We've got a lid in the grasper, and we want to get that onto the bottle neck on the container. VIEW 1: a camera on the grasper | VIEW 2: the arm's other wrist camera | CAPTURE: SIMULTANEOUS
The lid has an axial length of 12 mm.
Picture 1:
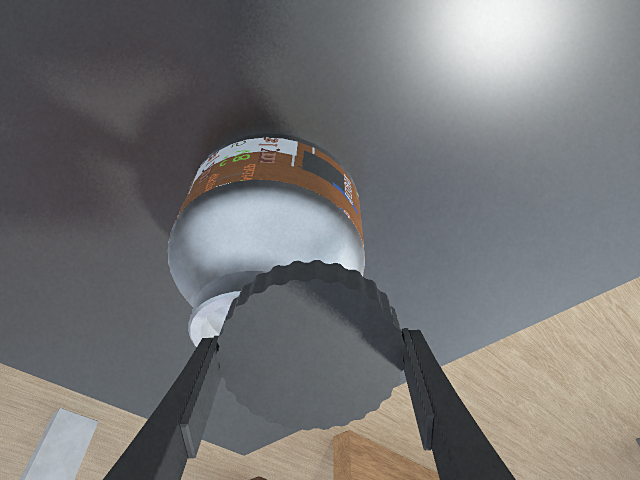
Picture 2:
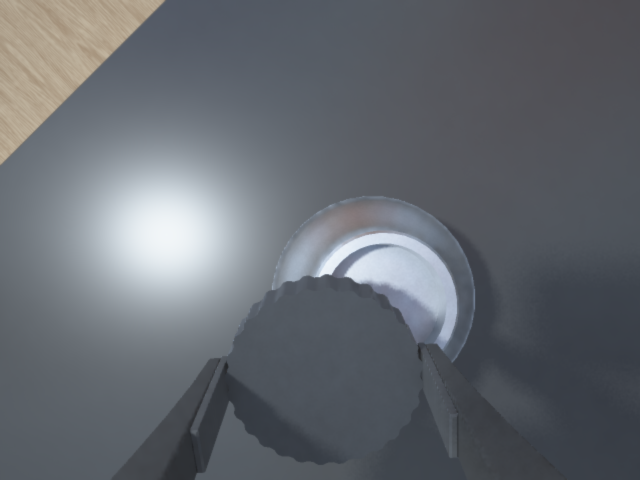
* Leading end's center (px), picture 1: (312, 337)
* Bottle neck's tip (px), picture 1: (257, 338)
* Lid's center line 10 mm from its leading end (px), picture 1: (311, 358)
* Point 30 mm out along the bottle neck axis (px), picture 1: (245, 417)
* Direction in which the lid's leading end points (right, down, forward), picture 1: [0.00, -0.41, 0.91]
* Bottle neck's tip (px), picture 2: (384, 304)
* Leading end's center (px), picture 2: (323, 360)
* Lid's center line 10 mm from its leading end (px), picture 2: (324, 378)
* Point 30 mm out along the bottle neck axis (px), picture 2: (399, 314)
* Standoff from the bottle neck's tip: 1.1 cm
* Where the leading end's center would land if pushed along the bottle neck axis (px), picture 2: (323, 353)
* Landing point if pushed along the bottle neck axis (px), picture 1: (312, 311)
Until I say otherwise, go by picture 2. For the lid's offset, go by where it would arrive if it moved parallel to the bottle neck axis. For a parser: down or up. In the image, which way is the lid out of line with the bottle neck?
down
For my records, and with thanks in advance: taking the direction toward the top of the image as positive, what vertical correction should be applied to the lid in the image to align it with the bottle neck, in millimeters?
+16 mm
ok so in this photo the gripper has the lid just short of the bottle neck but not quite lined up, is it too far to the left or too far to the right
too far to the left
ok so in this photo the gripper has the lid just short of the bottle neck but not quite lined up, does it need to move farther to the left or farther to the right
farther to the right
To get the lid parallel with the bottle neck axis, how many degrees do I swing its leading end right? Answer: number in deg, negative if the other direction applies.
0
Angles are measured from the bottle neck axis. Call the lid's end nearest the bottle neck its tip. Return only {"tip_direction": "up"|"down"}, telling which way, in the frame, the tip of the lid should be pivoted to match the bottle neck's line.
{"tip_direction": "down"}
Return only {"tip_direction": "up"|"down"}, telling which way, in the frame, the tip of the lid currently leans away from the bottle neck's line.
{"tip_direction": "up"}
